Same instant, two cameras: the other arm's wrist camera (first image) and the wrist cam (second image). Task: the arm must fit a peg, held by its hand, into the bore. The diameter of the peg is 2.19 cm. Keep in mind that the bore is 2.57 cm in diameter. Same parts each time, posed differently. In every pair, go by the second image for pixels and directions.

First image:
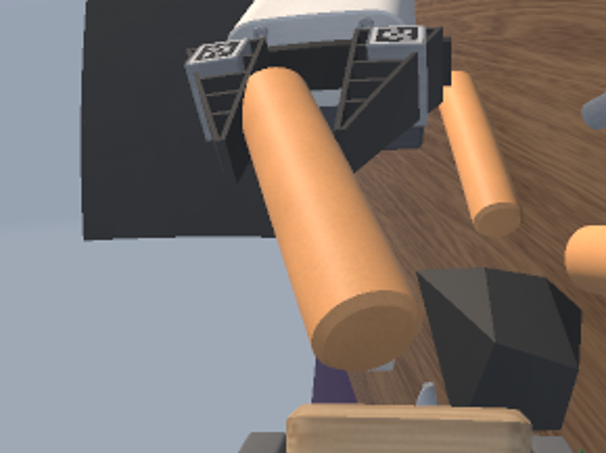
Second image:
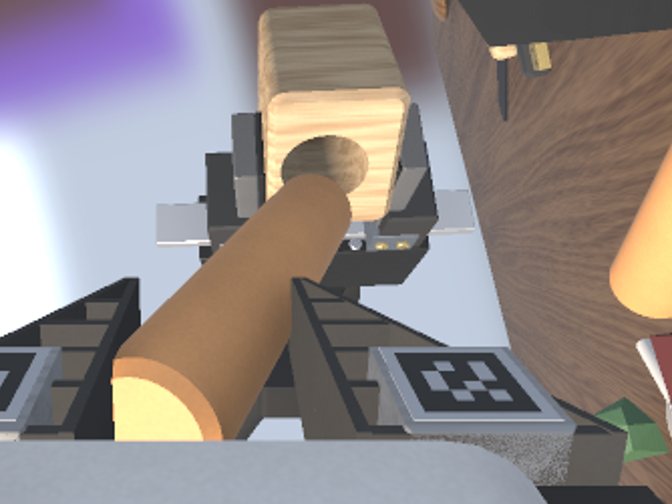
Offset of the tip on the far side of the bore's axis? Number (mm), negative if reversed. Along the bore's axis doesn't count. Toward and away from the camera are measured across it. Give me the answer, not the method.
1.2

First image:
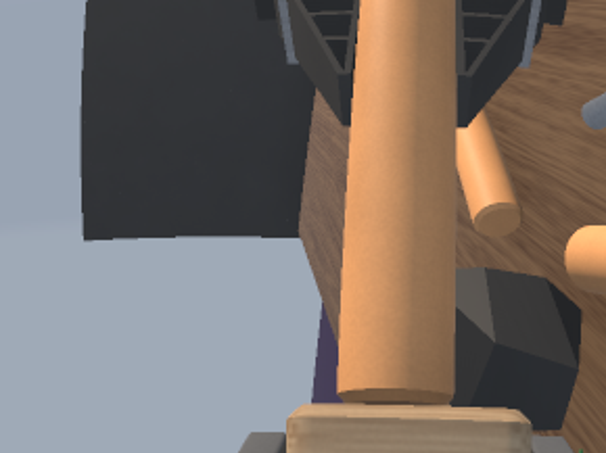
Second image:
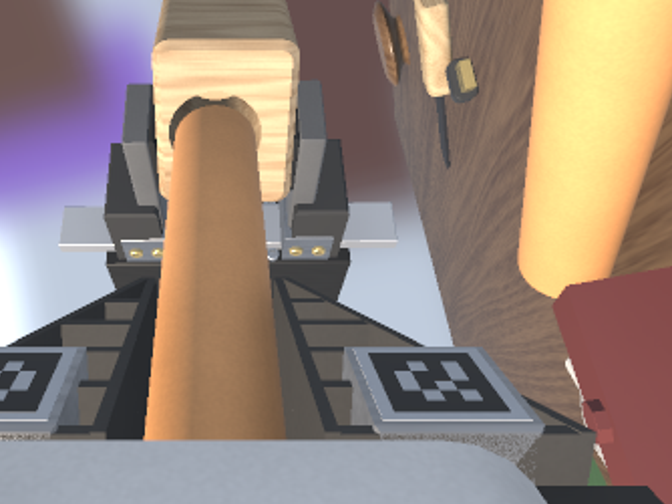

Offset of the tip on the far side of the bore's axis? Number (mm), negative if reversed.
0.0

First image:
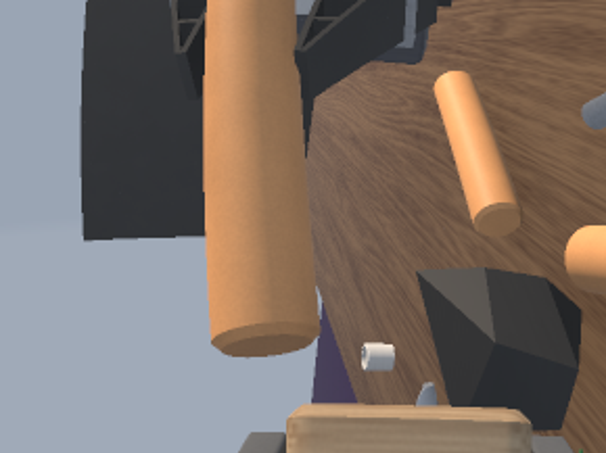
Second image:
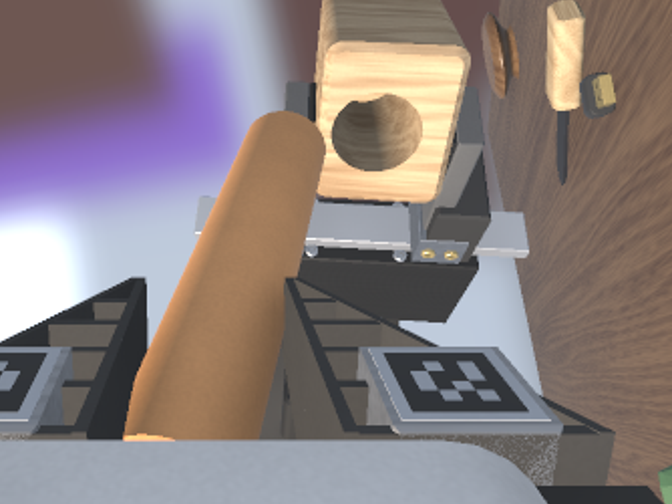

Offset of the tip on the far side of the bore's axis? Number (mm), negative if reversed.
-6.8

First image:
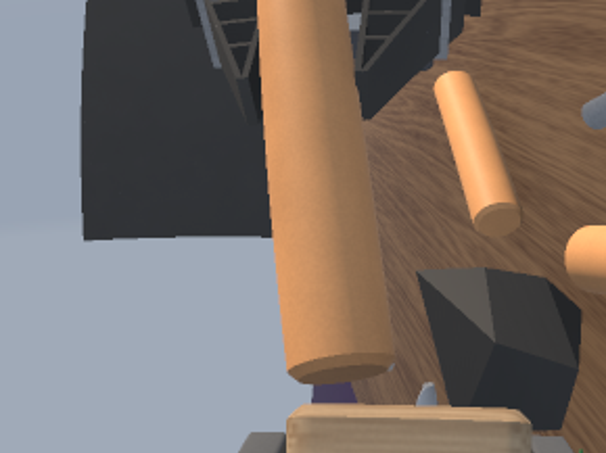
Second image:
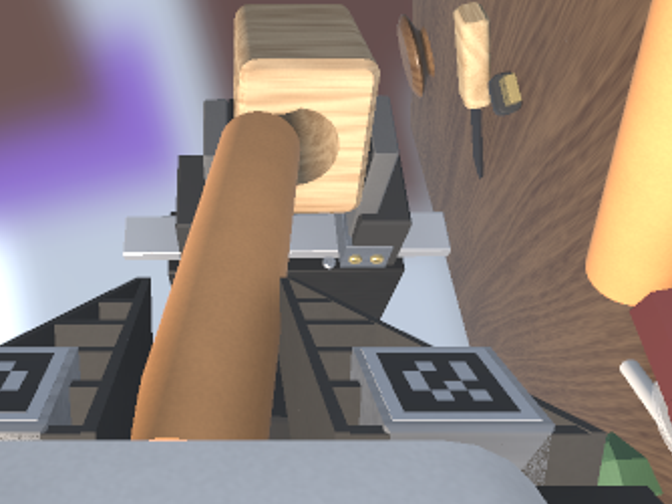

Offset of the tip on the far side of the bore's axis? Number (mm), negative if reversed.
-8.2

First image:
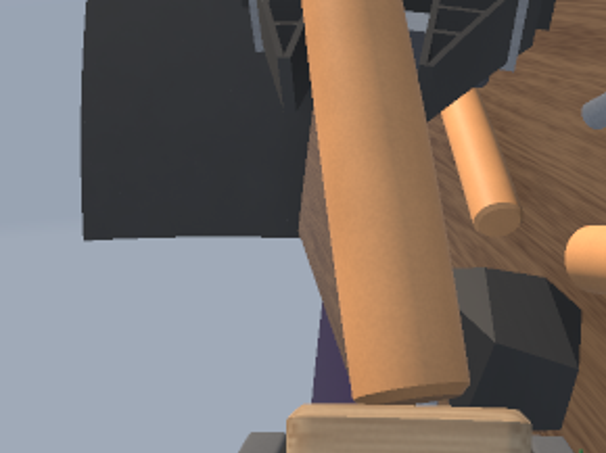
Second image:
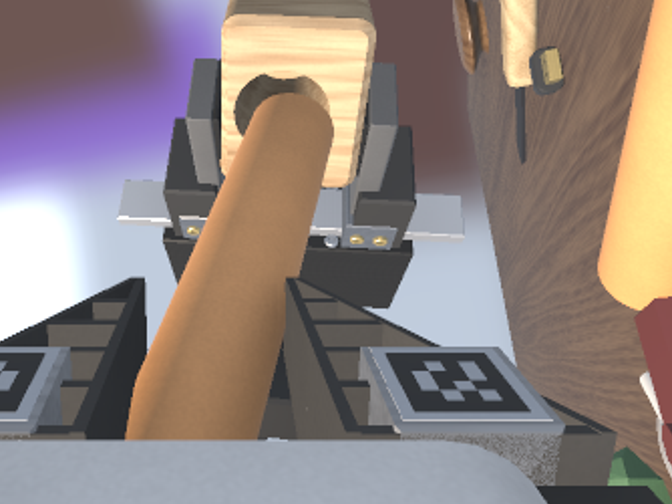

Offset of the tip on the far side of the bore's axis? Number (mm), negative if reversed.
1.7
